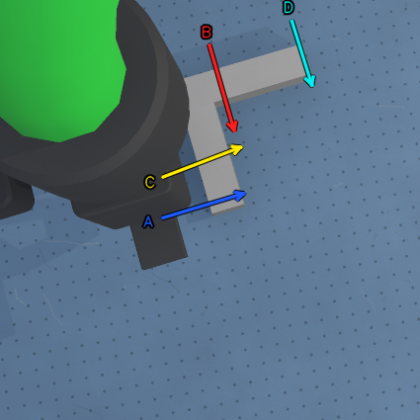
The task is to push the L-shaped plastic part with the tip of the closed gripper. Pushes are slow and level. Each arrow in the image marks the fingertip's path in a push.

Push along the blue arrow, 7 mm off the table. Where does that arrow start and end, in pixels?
From (162, 217) to (243, 193)

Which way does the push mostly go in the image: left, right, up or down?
right

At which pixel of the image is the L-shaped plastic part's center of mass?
(230, 115)

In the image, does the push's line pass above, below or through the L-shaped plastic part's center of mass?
Below it

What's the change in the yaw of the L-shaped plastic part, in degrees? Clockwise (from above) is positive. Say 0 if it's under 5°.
-24
